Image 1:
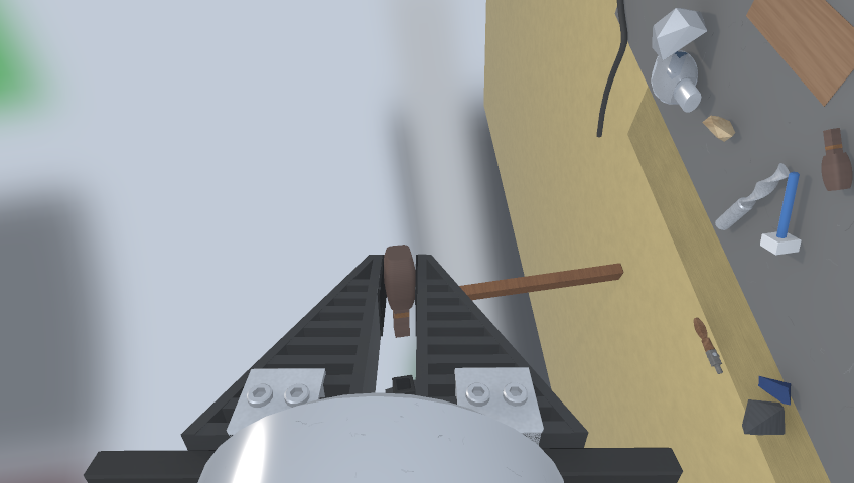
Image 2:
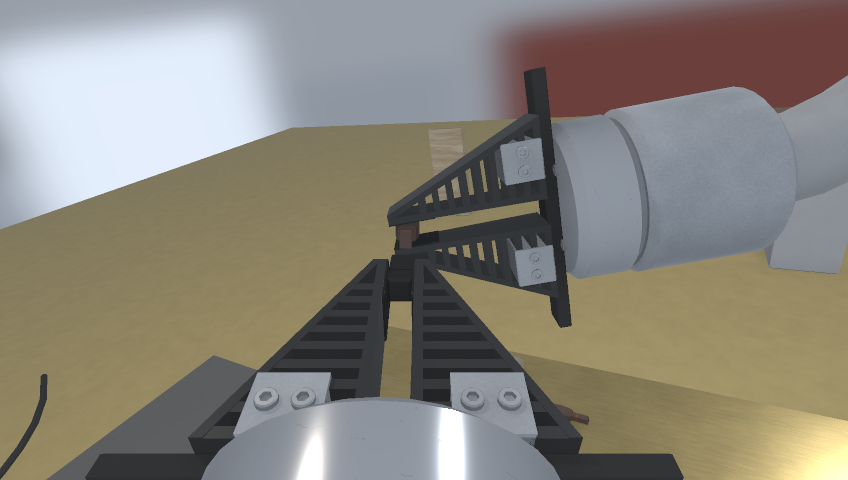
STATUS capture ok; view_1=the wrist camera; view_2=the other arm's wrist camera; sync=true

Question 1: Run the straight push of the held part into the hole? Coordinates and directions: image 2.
Yes. It's lined up and straight, so guide it straight in.
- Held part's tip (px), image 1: x=401, y=332
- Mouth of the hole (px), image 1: x=403, y=383
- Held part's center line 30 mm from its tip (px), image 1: x=399, y=262
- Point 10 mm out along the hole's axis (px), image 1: x=402, y=365
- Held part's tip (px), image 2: x=405, y=242
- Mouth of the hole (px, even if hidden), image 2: x=402, y=264
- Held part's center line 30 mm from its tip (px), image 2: x=407, y=224
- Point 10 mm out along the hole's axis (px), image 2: x=403, y=255
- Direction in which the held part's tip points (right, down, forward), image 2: [0.00, 0.29, -0.96]
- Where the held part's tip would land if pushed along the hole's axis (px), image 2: x=402, y=264
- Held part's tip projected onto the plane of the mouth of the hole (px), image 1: x=403, y=383
